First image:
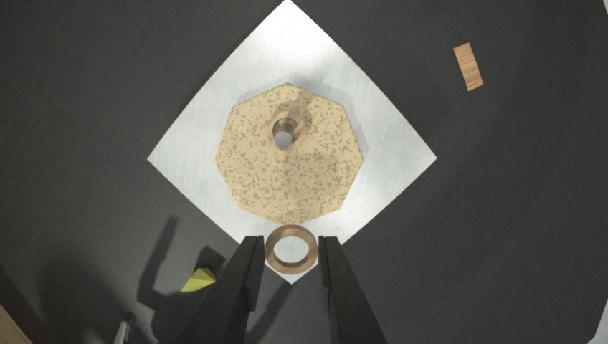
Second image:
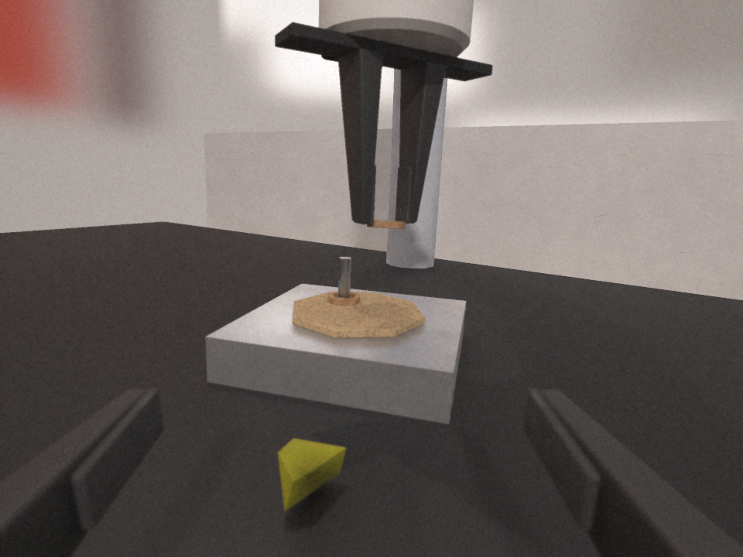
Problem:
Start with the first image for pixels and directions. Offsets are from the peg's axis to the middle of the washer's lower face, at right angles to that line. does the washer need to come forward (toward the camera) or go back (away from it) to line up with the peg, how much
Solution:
forward, 41.1 mm

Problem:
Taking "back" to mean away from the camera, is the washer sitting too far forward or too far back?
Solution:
too far back

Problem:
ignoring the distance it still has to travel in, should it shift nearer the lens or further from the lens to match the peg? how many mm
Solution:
nearer the lens, 41.1 mm

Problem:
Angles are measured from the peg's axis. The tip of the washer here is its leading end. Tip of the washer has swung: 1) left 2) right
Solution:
1

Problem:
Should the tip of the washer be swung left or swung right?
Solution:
It should be swung right.

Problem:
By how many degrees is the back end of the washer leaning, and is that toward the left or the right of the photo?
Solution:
3°, toward the right.

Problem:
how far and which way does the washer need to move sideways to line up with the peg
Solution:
11.2 mm left

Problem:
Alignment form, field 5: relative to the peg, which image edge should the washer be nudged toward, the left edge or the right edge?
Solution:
Left edge

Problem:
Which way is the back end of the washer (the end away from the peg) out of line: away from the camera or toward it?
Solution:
Toward it

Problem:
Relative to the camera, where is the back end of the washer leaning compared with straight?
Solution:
Toward the camera

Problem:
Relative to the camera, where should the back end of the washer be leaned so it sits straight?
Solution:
Away from the camera
